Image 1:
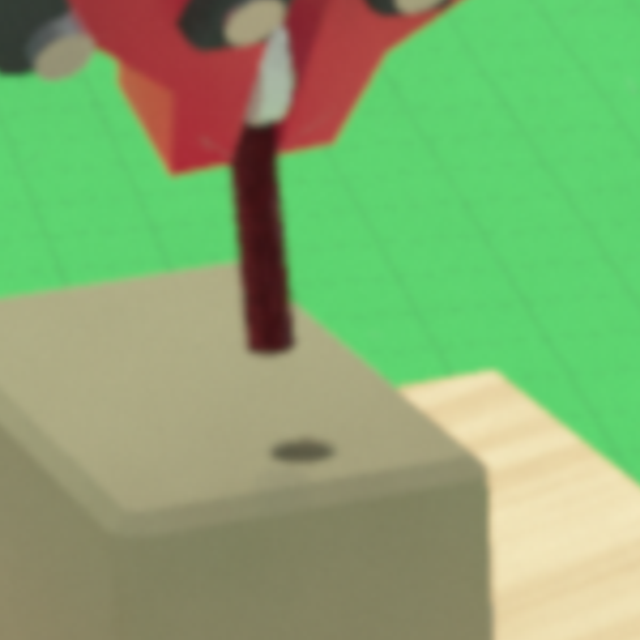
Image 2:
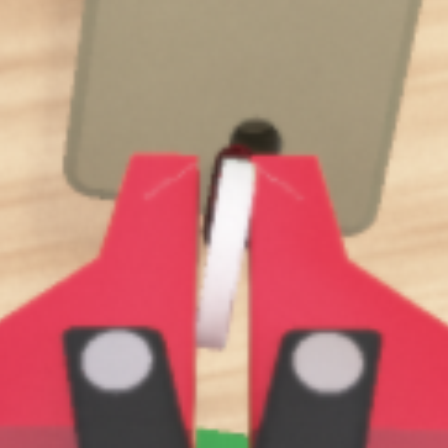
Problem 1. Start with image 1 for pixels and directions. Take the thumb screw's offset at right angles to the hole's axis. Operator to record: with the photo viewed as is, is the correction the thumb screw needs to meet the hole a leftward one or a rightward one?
Rightward
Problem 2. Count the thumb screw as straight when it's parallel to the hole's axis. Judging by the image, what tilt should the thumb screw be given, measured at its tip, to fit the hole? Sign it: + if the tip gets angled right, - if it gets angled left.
-2.0°
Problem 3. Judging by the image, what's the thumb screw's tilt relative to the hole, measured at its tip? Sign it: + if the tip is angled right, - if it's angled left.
2.0°
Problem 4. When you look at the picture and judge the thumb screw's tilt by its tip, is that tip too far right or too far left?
The tip is too far right.
